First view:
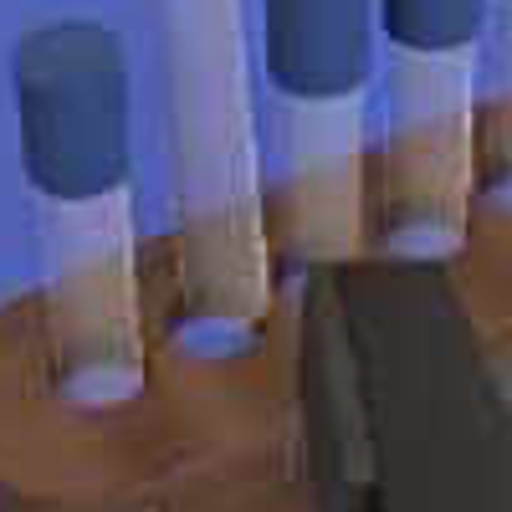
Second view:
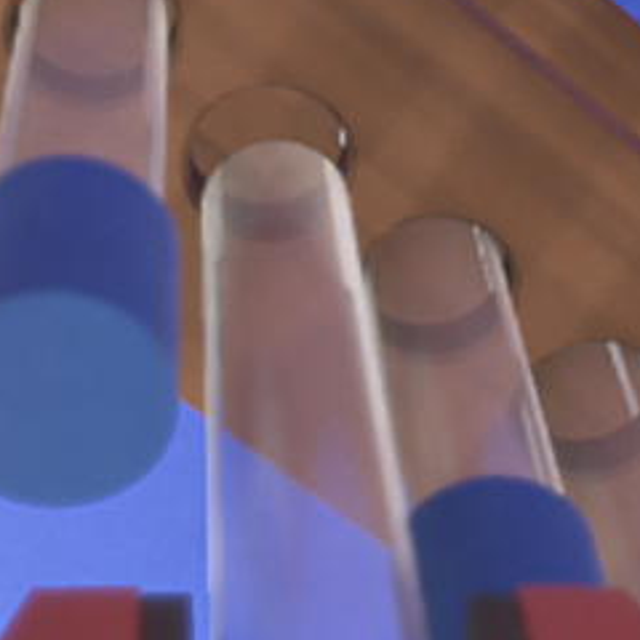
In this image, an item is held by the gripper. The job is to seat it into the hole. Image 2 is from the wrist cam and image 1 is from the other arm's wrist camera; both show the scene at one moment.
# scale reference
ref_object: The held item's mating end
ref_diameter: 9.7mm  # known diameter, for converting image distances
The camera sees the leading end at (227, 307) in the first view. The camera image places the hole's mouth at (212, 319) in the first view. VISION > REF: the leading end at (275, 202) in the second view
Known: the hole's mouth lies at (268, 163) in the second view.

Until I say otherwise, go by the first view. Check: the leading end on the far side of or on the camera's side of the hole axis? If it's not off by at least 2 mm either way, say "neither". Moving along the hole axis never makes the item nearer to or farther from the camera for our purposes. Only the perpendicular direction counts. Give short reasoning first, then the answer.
The first view: leading end at (227, 307), hole at (212, 319)
The second view: leading end at (275, 202), hole at (268, 163)
Let g be the gap along the axis, d the offset away from the first view's camera, and s the offset to the right in the first view
s ≈ 1.8 mm
In the first view it looks 1.4 mm out along the axis: 0.71 g + 0.71 d = 1.4
In the second view it looks 0.2 mm across the axis (right is positive): 0.96 d + 0.29 s = 0.2
Solving: g = 2.3 mm, d = -0.3 mm
=> neither
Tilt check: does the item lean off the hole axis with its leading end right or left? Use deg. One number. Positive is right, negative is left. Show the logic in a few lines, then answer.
Leading end at (227, 307)
30 mm back along its center line: (204, 108)
If it were straight, that would be at (218, 110)
The difference has a component of 14.0 px left
At about 9.19 px/mm, that's 14.0 / 9.19 = 1.5 mm
Its back end leans asin(1.5 / 30) = 3° that way, so its leading end points right
=> 3
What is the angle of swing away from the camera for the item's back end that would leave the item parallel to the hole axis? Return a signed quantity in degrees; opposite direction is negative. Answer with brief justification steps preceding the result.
Leading end at (227, 307)
30 mm back along its center line: (204, 108)
If it were straight, that would be at (218, 110)
The difference has a component of 3.9 px away from the camera
At about 5.88 px/mm, that's 3.9 / 5.88 = 0.7 mm
Its back end leans asin(0.7 / 30) = 1° that way, so its leading end points towards the camera
=> -1
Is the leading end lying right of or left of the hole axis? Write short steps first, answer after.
Leading end at (227, 307), hole at (212, 319)
Gap along the axis ≈ 2.3 mm
Pushed straight in, it lands at (228, 320)
Its miss has a component of 15.6 px right
Scale that way ≈ 8.47 px/mm
Offset = 15.6 / 8.47 = 1.8 mm
=> Right
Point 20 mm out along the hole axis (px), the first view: (205, 193)
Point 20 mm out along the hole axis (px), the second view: (279, 308)
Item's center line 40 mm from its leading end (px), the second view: (305, 518)
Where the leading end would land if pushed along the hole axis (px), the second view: (273, 188)
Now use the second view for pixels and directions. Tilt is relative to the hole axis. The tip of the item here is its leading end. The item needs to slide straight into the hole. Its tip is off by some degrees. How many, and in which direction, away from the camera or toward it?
3 degrees, away from the camera.
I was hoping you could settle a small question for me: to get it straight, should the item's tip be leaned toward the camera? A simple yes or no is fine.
Yes
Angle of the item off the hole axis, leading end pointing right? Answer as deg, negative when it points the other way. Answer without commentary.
0
